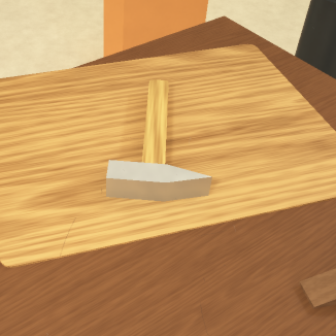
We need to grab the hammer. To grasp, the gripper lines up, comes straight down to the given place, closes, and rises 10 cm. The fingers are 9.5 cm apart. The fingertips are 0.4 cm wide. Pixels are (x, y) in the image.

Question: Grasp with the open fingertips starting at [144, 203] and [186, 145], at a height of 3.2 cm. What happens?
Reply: The fingers miss it, and close on air.
